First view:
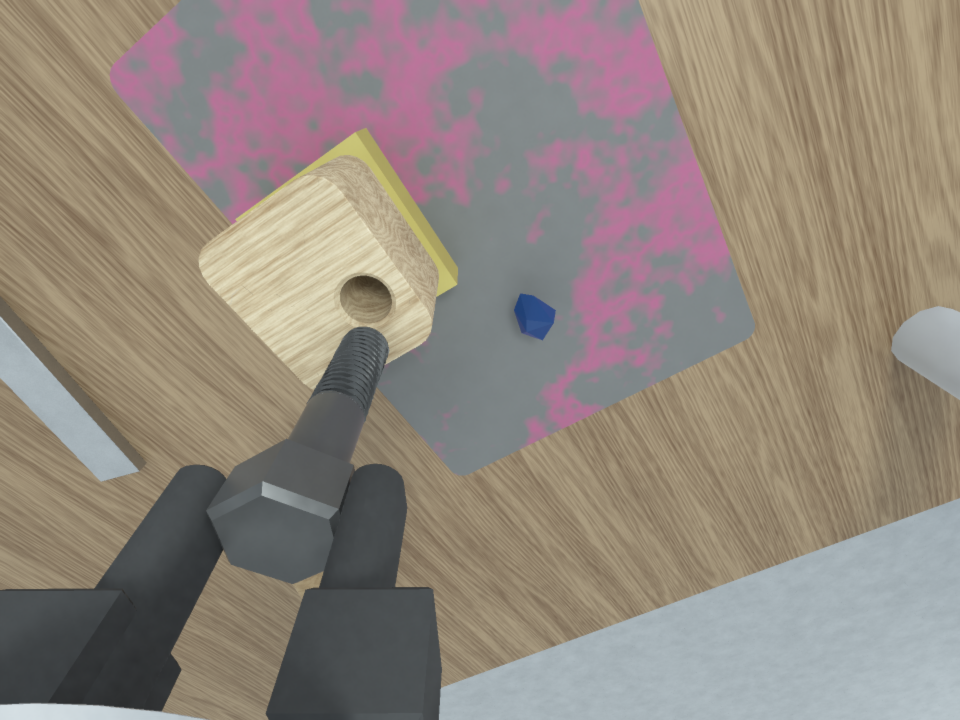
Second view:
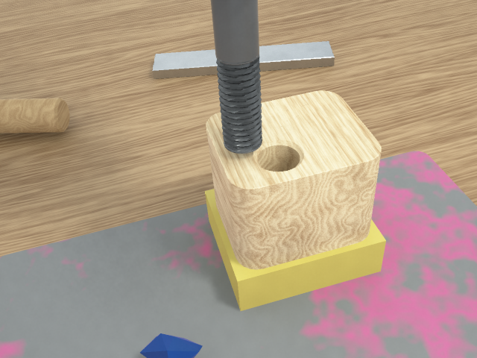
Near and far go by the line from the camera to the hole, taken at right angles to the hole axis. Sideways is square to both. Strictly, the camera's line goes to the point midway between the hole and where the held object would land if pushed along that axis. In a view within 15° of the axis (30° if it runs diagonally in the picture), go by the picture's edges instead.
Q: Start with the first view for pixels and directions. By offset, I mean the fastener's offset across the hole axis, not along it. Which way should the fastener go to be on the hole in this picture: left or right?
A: left
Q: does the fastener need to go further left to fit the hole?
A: yes
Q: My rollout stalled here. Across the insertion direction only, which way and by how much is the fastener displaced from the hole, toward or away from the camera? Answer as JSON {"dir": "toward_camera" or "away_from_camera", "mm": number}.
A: {"dir": "away_from_camera", "mm": 16.7}
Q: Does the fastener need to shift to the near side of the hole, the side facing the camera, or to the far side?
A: near
